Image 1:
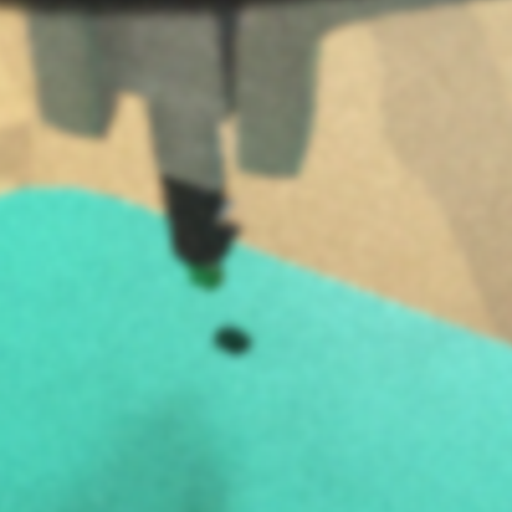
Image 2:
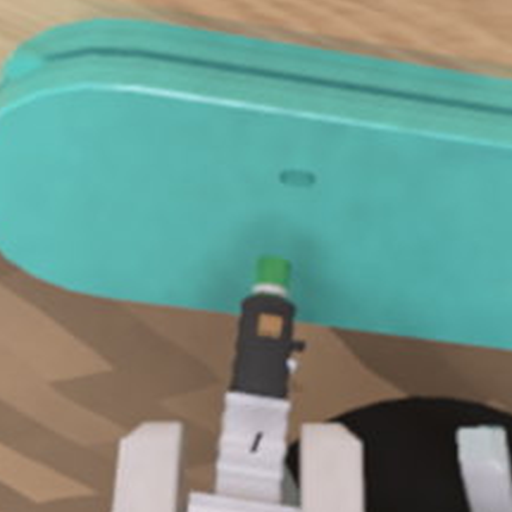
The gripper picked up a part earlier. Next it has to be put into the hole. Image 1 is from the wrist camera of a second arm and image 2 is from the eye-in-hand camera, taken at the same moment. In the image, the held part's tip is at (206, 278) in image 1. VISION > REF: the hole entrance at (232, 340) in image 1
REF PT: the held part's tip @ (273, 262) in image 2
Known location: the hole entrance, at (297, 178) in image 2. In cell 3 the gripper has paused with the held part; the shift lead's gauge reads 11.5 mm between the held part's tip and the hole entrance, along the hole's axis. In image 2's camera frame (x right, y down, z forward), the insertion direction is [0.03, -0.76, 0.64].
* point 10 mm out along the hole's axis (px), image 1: (230, 288)
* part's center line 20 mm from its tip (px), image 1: (187, 148)
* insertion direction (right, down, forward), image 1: [-0.02, 0.59, 0.80]
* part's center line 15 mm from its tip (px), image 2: (259, 385)
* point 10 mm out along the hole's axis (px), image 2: (294, 249)
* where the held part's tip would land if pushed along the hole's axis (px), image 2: (278, 179)
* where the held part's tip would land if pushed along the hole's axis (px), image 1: (210, 339)
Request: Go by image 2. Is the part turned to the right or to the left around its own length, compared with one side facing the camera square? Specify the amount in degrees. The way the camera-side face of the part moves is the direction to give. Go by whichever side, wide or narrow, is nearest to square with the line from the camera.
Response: Hard to tell from this view: probably between 11 degrees left and 19 degrees right. I'd look again from closer, or from another side.
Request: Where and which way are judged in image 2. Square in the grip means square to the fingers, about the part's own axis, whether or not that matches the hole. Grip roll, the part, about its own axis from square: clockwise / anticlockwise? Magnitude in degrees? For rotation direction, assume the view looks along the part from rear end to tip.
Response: Can't tell exactly from this view: probably between 29 degrees clockwise and 0 degrees. A closer look or another angle would help.
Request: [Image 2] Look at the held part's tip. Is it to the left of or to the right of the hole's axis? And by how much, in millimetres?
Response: 2 mm left
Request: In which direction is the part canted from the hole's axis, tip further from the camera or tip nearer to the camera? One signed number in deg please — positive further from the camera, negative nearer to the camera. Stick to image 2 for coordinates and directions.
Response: 0
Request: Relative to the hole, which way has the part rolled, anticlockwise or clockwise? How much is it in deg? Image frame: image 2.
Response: Hard to tell from this view: probably between 9 degrees clockwise and 20 degrees anticlockwise. I'd look again from closer, or from another side.
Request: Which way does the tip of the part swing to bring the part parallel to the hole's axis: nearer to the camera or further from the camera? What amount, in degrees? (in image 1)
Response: 1 degree further
